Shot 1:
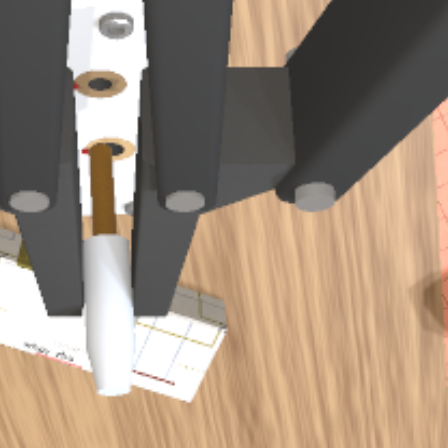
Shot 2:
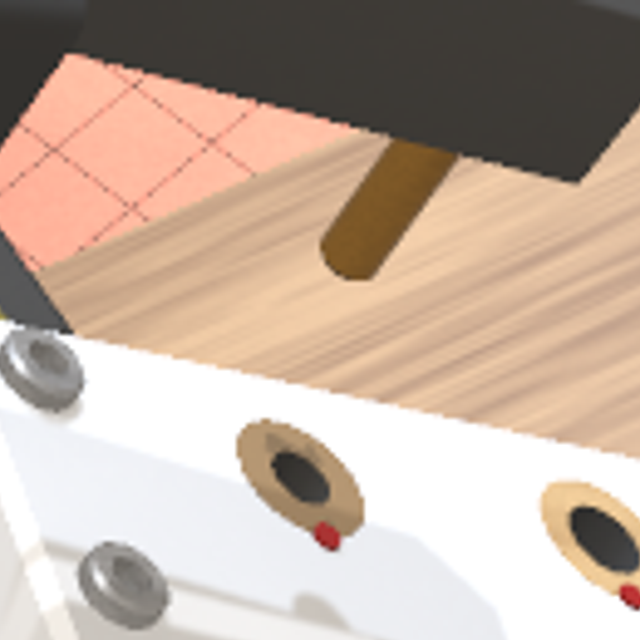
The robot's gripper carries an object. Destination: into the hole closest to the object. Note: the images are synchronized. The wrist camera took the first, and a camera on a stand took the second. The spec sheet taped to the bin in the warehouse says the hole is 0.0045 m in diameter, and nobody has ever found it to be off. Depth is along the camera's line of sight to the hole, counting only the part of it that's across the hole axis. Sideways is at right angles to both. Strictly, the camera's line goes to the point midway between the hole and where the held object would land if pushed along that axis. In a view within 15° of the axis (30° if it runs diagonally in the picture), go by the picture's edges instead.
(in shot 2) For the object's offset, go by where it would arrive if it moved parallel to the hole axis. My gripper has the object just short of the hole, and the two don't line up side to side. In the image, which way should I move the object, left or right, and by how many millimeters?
Right, 6.4 mm
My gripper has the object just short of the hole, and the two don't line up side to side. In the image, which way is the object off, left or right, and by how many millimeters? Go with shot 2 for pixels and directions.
Left, 6.4 mm
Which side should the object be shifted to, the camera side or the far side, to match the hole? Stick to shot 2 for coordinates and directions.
The far side, 5.4 mm.
